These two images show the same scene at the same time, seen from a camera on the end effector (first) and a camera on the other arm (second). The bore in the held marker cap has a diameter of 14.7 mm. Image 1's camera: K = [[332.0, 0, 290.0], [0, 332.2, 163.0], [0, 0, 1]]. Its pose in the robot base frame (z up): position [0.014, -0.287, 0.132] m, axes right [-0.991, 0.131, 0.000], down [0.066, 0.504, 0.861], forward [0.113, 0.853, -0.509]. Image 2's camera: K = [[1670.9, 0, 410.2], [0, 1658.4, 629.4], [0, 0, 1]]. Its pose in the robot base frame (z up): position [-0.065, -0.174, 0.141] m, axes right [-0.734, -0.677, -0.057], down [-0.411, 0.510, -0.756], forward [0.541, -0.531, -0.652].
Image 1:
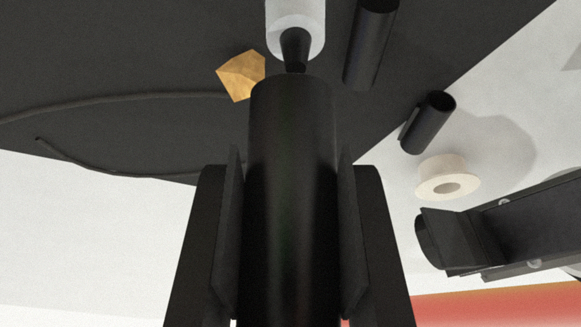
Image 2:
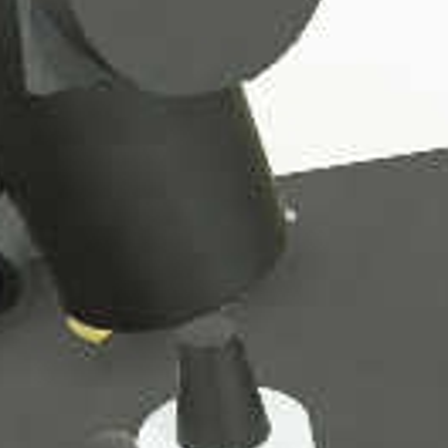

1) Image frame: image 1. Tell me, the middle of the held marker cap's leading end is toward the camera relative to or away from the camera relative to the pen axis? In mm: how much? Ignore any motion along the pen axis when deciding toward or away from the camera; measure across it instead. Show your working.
Image 1: leading end at (292, 96), pen at (295, 68)
Image 2: leading end at (172, 257), pen at (207, 331)
Let g be the gap along the axis, d the offset away from image 1's camera, and s the offset to the right in image 1
s ≈ -0.7 mm
In image 1 it looks 5.3 mm out along the axis: 0.69 g + 0.73 d + 0.01 s = 5.3
In image 2 it looks 5.3 mm out along the axis: 0.87 g - 0.26 d - 0.43 s = 5.3
Solving: g = 6.2 mm, d = 1.4 mm
Final answer: away, 1.4 mm

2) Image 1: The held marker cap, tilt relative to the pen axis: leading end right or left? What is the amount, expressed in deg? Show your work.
Leading end at (292, 96)
30 mm back along its center line: (289, 250)
If it were straight, that would be at (293, 243)
The difference has a component of 3.7 px left
At about 6.13 px/mm, that's 3.7 / 6.13 = 0.6 mm
Its rear end leans asin(0.6 / 30) = 1° that way, so its leading end points right
Final answer: right, 1°

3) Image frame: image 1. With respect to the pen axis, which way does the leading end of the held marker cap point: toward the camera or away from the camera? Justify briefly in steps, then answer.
If it were straight, the held marker cap would be seen about 48° from end-on
It's seen about 60° from end-on
Its rear end leans 60 - 48 = 12° away from the camera, so its leading end points toward the camera
Final answer: toward

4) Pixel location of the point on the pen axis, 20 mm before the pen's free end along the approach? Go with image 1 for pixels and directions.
(296, 150)

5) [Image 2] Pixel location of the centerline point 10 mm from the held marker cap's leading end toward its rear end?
(121, 131)

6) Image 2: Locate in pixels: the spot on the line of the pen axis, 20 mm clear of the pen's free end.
(164, 57)

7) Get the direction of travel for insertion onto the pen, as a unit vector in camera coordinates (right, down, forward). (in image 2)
[0.06, 0.76, 0.65]

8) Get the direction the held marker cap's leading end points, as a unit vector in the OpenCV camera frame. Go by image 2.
[0.23, 0.65, 0.72]

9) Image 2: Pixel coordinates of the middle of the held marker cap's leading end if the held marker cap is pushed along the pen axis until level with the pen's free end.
(185, 335)

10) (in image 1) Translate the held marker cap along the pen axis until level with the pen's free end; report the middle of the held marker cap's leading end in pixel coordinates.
(292, 74)

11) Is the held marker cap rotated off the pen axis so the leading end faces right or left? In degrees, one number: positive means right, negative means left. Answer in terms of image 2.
11

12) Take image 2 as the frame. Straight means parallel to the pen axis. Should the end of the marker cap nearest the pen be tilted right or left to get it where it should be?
left
